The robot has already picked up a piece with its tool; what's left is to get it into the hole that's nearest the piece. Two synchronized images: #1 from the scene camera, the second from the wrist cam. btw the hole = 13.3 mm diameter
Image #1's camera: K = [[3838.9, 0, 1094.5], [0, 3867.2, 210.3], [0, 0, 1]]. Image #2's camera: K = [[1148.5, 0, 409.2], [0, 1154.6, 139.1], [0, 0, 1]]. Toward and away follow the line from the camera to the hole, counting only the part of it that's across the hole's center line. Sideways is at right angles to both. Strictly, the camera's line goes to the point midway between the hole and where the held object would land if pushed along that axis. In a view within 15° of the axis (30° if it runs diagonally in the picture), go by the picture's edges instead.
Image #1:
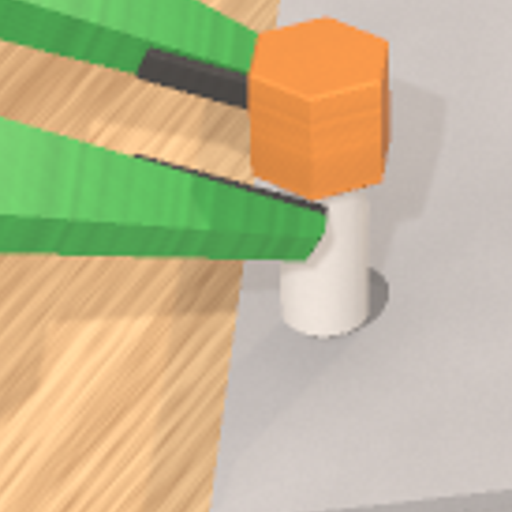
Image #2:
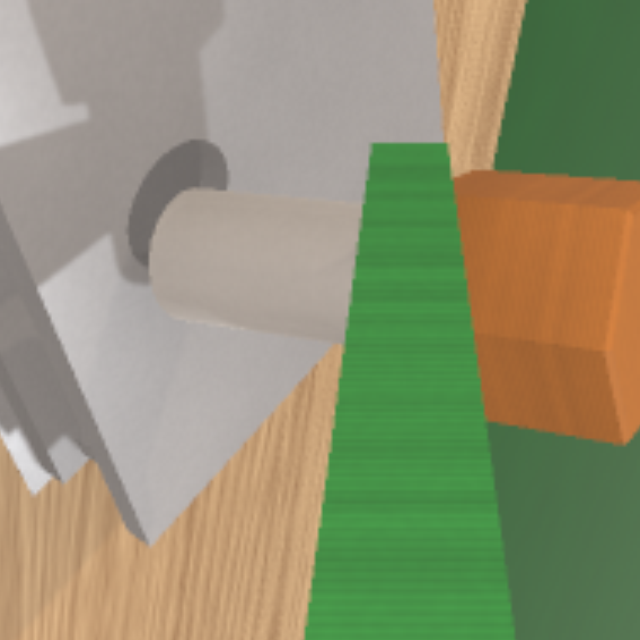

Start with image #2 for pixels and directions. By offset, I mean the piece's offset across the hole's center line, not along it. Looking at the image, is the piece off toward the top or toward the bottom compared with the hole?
It's off toward the bottom of the image.
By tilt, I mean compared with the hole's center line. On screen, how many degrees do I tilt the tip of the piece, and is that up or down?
17°, up
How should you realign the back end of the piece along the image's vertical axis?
Tilt it down
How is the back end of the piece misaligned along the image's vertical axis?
Tilted up
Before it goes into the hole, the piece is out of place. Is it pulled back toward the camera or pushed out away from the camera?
Pushed out
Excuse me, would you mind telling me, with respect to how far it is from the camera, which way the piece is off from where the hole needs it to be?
Too far from the camera
